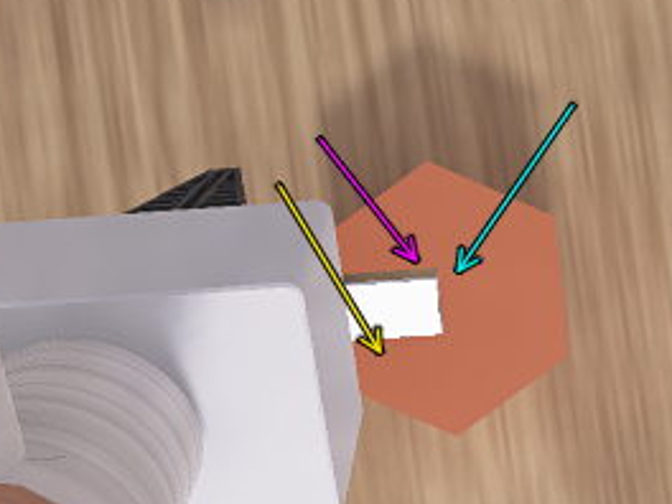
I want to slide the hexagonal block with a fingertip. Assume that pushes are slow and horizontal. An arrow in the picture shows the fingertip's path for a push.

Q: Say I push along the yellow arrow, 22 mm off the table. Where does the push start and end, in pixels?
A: From (278, 185) to (379, 351)

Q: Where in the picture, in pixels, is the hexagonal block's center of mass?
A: (447, 299)

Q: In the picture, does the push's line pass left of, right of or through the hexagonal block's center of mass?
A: Left of it

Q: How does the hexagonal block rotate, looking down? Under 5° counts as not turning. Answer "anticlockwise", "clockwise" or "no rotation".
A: anticlockwise
